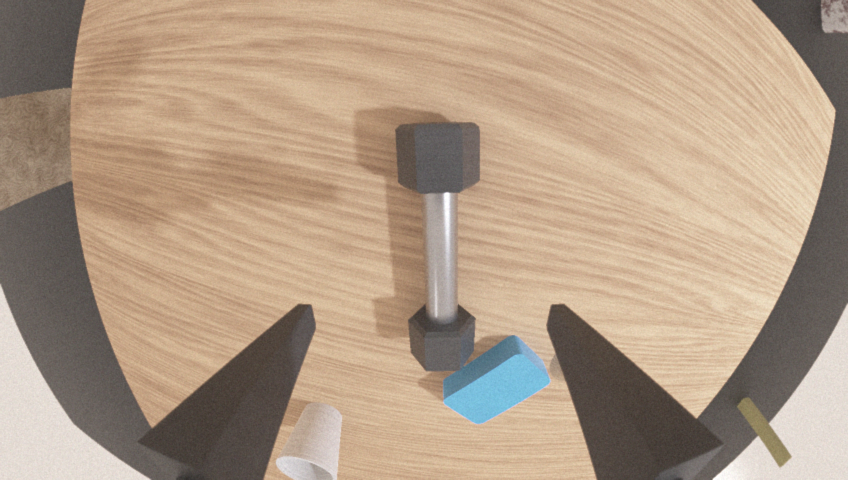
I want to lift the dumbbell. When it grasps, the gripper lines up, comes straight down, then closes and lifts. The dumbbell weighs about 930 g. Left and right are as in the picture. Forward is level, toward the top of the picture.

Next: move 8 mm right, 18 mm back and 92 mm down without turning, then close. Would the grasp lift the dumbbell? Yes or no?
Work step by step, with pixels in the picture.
Open fingertips: (370, 259) and (513, 259)
Their height above the table: 29 mm
Way in: clear.
The fingers overlap it by 6 mm from their tips.
They meet a corner or a slope.
That's too steep for friction to hold.
Answer: No

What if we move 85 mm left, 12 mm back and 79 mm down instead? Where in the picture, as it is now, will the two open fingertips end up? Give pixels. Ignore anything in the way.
(242, 256) and (374, 258)

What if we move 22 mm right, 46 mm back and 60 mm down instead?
(388, 322) and (539, 319)

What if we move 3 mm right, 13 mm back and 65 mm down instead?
(354, 271) and (516, 270)

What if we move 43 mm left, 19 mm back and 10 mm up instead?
(232, 352) and (445, 367)
